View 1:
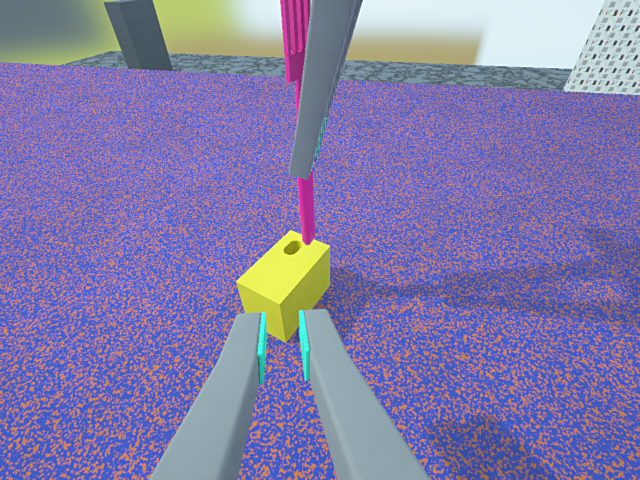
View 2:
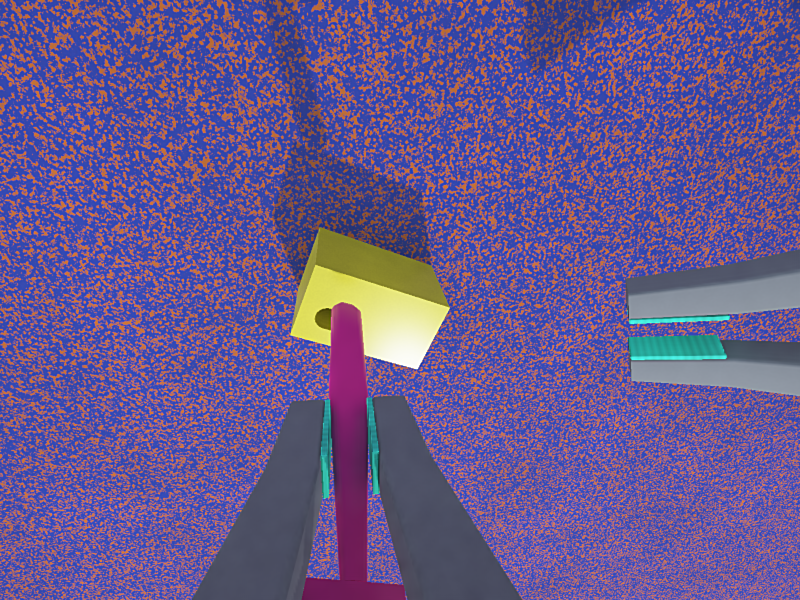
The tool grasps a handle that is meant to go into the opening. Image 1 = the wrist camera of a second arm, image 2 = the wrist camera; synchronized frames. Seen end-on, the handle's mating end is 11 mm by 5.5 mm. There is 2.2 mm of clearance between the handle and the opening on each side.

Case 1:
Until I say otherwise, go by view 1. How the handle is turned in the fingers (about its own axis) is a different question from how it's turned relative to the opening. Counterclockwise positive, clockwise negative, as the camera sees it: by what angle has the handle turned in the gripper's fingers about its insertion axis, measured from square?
-18°

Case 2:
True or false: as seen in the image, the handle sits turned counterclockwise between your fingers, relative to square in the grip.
False

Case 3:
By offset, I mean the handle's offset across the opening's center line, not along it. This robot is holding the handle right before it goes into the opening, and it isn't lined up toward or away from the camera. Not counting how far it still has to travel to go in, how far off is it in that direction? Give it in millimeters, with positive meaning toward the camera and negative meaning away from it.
+8.6 mm

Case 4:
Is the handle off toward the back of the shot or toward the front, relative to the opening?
Toward the front

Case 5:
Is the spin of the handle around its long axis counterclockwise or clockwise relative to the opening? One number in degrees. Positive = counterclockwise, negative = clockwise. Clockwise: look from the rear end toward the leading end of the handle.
+3

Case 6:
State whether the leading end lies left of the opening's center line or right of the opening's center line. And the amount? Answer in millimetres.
Right, 10.8 mm

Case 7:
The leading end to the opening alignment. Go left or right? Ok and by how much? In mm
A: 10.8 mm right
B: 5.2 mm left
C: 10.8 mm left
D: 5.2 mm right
C

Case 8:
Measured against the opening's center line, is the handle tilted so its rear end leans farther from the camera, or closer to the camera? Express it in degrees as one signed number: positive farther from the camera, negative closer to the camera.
0
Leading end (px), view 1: (308, 242)
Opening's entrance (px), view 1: (292, 247)
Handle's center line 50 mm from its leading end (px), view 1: (305, 172)
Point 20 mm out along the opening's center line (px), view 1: (290, 224)
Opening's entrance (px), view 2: (333, 320)
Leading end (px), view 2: (346, 306)
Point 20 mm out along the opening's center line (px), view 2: (333, 349)
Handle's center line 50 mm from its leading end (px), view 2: (348, 400)
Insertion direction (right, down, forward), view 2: [-0.12, -0.49, 0.86]
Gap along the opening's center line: 11.2 mm
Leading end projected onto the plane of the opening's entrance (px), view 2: (345, 292)
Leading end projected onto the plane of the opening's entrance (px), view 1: (309, 254)
